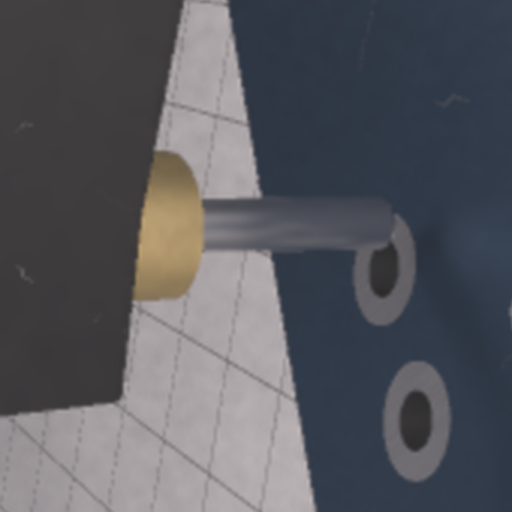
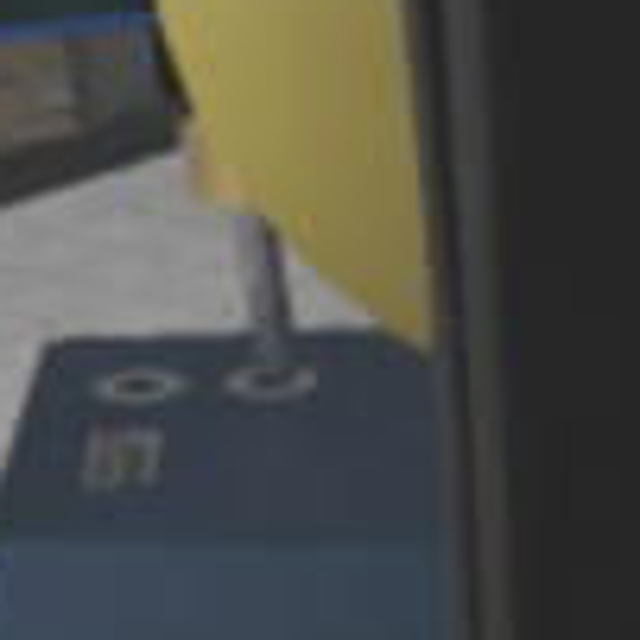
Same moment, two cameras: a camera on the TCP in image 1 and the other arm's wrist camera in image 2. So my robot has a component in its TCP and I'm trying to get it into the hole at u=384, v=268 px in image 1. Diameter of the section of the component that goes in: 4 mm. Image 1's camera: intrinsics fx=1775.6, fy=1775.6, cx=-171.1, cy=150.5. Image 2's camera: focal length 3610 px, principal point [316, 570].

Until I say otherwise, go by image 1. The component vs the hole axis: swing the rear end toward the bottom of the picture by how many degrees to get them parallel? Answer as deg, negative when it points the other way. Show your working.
Tip at [385, 223]
10 mm back along its center line: [267, 224]
If it were straight, that would be at [265, 209]
The difference has a component of 14.6 px toward the bottom of the picture
At about 13.35 px/mm, that's 14.6 / 13.35 = 1.1 mm
Its rear end leans asin(1.1 / 10) = 6° that way, so its tip points toward the top of the picture
=> -6
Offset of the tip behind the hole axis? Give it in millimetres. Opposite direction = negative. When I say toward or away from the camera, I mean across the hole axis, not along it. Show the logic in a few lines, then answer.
Image 1: tip at [385, 223], hole at [384, 268]
Image 2: tip at [282, 374], hole at [271, 381]
Let g be the gap along the axis, d the offset away from image 1's camera, and s the offset downward in image 1
s ≈ -3.5 mm
In image 1 it looks 0.2 mm out along the axis: 0.86 g + 0.5 d + 0.01 s = 0.2
In image 2 it looks 1.1 mm across the axis (right is positive): 0.57 d - 0.82 s = 1.1
Solving: g = 2.1 mm, d = -3.1 mm
=> -3.1
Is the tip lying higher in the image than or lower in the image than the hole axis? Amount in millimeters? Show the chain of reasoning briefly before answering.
Tip at [385, 223], hole at [384, 268]
Gap along the axis ≈ 2.1 mm
Pushed straight in, it lands at [410, 226]
Its miss has a component of 45.4 px toward the top of the picture
Scale that way ≈ 12.92 px/mm
Offset = 45.4 / 12.92 = 3.5 mm
=> 3.5 mm higher
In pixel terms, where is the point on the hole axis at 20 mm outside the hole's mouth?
[146, 243]
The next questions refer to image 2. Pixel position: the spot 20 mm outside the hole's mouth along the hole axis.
[260, 179]
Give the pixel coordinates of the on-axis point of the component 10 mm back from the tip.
[265, 273]
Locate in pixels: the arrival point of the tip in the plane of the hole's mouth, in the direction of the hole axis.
[283, 396]
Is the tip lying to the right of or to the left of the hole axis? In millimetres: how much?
1.1 mm right
